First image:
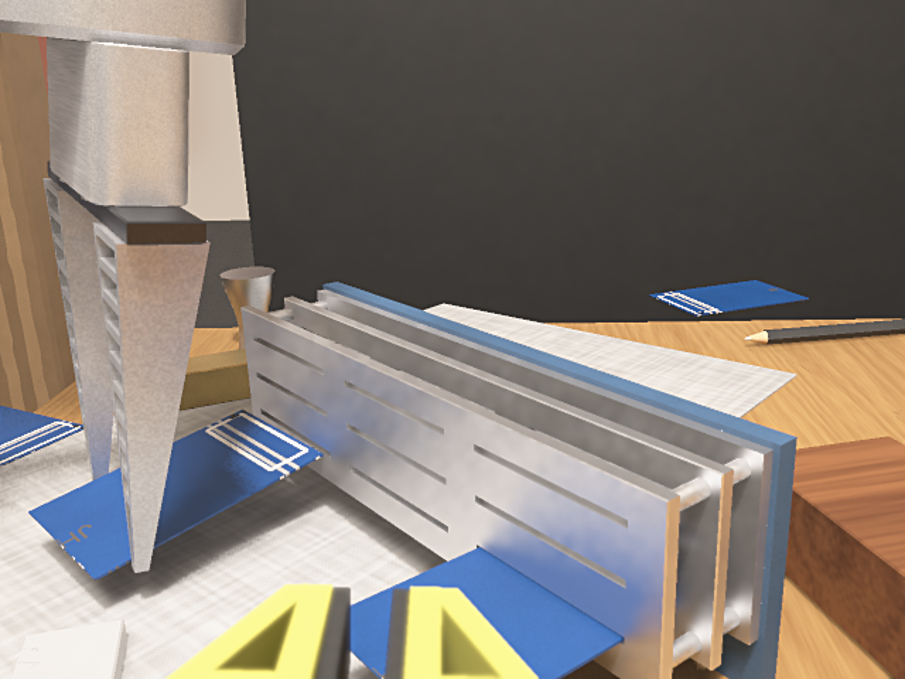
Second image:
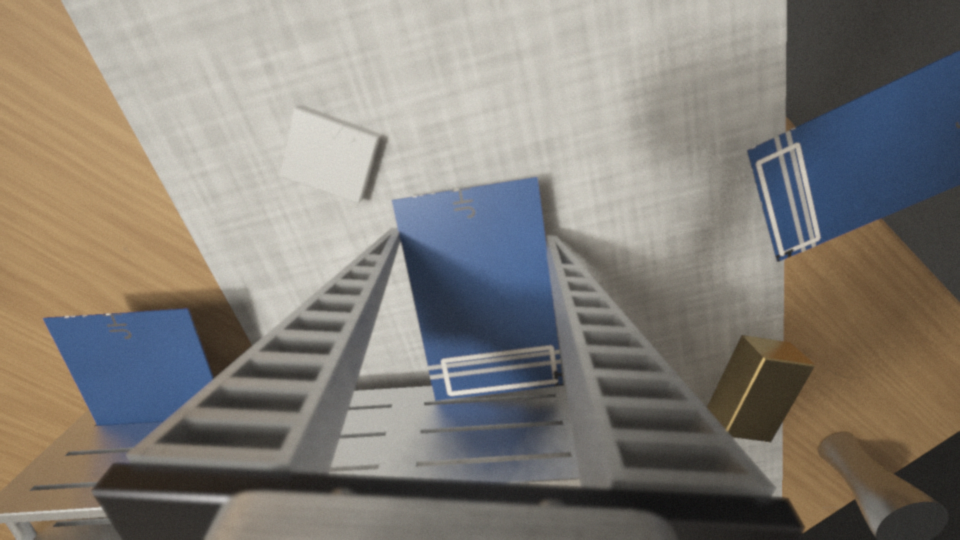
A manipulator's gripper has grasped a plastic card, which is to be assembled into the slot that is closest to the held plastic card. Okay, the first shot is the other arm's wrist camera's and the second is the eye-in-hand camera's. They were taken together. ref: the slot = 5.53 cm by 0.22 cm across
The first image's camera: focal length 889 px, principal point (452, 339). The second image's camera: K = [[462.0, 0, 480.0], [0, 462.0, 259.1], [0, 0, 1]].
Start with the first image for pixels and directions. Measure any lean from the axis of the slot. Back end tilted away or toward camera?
toward
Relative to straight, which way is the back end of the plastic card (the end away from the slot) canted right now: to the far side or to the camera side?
Camera side
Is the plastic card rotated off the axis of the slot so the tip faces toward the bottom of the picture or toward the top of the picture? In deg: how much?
up, 9°
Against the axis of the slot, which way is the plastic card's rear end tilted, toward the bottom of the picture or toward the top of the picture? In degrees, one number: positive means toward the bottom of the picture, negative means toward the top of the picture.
9
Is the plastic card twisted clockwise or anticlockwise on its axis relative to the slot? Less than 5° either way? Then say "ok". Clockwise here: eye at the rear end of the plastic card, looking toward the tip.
ok
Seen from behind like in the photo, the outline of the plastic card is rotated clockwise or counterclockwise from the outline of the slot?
clockwise
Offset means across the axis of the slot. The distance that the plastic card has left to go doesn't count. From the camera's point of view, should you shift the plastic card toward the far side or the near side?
The near side
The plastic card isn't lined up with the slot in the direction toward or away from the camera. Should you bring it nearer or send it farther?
Nearer
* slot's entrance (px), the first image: (293, 431)
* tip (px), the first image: (281, 431)
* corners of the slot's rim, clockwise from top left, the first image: (260, 408), (330, 452), (330, 457), (261, 413)
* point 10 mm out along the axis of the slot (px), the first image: (269, 439)
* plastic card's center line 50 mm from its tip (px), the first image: (161, 492)
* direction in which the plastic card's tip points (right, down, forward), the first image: [0.71, -0.36, 0.60]
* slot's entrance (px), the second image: (490, 399)
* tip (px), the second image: (498, 393)
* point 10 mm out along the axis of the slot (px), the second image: (488, 380)
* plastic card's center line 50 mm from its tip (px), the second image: (479, 280)
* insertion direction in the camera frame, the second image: [0.06, 0.91, 0.40]
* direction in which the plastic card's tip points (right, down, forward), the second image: [0.16, 0.95, 0.28]
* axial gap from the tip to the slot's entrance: 3 mm
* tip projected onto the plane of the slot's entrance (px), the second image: (499, 398)
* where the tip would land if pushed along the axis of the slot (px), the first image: (288, 428)
